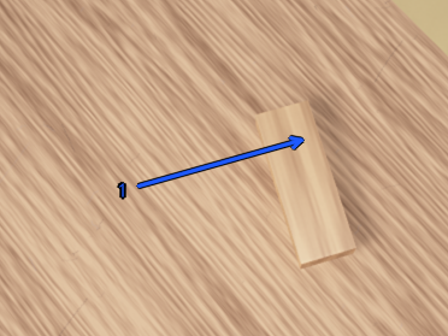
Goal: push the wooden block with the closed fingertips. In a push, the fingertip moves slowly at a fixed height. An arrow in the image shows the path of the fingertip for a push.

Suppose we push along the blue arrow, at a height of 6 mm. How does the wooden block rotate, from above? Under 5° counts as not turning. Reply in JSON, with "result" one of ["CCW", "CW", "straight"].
{"result": "CW"}
